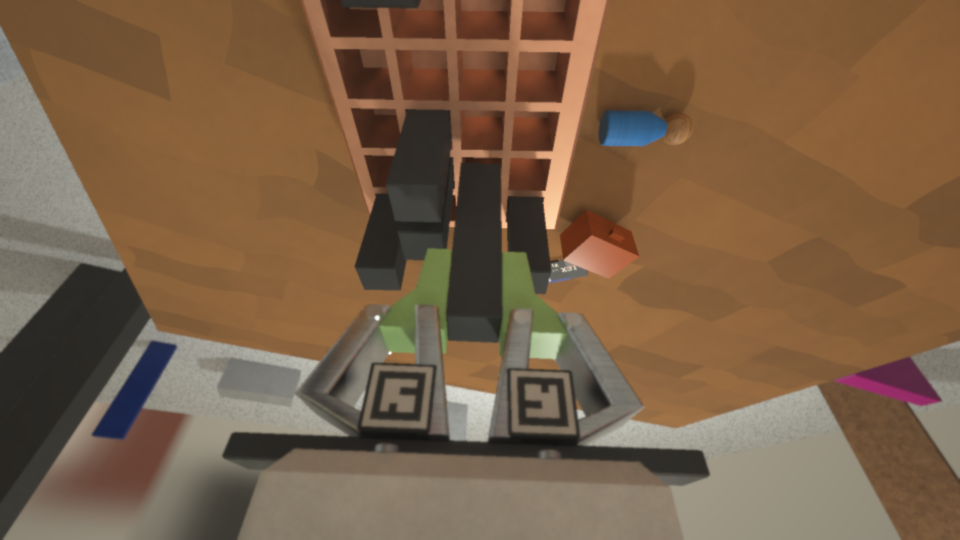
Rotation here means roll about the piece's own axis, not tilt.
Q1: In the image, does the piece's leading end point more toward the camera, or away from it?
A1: away
